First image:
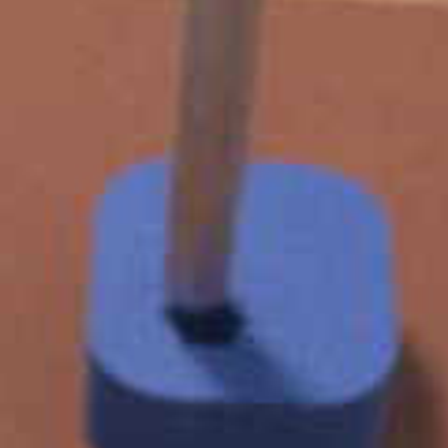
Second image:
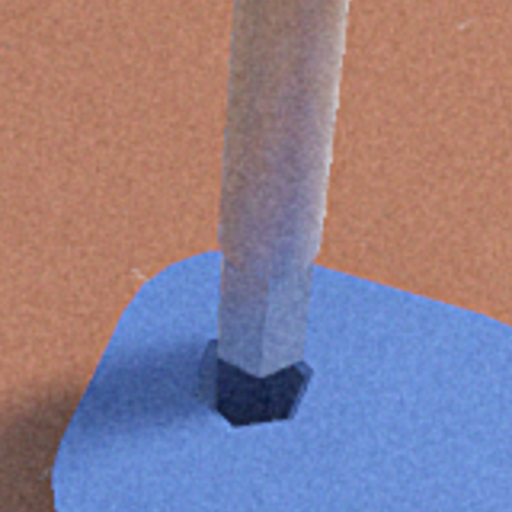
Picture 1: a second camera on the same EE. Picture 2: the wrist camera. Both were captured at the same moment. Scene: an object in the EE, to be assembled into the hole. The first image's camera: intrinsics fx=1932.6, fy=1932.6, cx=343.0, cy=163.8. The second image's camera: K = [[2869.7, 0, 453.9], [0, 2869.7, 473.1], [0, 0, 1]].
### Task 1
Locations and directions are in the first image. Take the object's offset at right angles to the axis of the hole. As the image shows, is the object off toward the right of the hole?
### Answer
No
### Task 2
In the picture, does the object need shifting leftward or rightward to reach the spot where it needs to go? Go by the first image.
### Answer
It needs shifting rightward.
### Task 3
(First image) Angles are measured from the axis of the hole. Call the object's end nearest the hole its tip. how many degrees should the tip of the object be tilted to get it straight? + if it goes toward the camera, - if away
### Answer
-3°
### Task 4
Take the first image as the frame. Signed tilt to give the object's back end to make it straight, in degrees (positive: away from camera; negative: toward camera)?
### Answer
-3°
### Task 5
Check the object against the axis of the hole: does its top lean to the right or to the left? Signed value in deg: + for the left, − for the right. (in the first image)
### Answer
0
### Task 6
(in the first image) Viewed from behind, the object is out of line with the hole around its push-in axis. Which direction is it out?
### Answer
Counterclockwise
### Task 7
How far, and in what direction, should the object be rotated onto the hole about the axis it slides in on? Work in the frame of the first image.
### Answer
20 degrees clockwise
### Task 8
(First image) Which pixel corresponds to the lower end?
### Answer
(197, 289)
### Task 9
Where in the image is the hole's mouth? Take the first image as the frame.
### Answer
(207, 315)
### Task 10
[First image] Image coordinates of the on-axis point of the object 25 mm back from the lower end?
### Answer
(220, 26)
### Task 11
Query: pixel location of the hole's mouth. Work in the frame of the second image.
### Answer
(251, 379)
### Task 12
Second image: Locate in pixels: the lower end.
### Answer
(259, 341)
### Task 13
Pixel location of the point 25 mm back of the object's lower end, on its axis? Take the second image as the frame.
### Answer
(286, 57)
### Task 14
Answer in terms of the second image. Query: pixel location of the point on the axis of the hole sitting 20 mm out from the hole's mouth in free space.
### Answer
(253, 161)
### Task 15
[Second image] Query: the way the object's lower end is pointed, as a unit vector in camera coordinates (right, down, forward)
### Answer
[-0.11, 0.53, 0.84]
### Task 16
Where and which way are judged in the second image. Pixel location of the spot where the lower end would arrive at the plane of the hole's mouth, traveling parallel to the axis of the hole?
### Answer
(259, 367)
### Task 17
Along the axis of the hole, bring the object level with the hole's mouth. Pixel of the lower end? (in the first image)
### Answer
(195, 313)
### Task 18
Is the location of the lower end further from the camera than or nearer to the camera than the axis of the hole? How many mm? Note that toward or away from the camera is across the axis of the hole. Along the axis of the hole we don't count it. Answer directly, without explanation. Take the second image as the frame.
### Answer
Further, 0.9 mm
